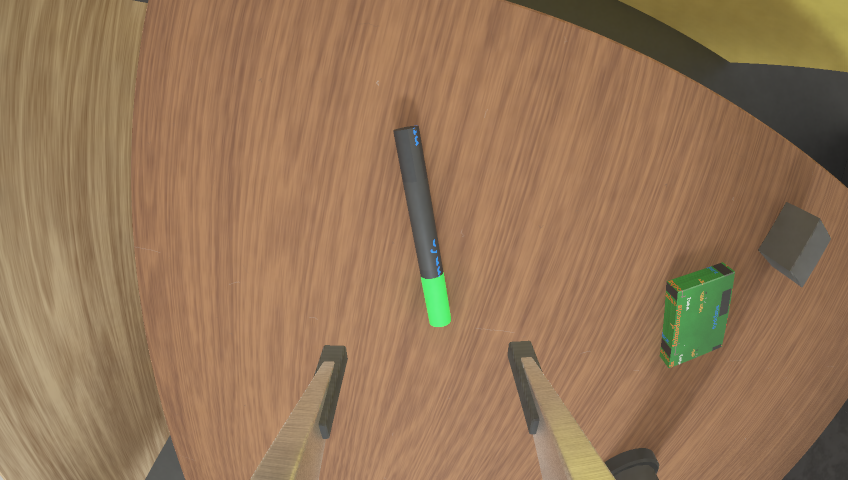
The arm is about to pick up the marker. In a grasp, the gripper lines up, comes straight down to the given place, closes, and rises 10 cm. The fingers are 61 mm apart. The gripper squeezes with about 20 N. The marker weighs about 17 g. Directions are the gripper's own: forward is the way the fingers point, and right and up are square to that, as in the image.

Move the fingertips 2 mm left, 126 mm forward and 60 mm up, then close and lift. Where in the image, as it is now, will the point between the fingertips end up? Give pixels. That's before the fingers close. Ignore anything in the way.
[419, 140]

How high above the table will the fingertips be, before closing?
7 mm

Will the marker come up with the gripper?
Yes.

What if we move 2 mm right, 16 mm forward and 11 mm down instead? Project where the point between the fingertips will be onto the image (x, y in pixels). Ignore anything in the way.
[430, 348]

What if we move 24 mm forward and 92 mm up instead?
[421, 90]

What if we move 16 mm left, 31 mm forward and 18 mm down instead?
[391, 341]

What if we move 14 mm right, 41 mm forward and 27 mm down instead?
[456, 342]
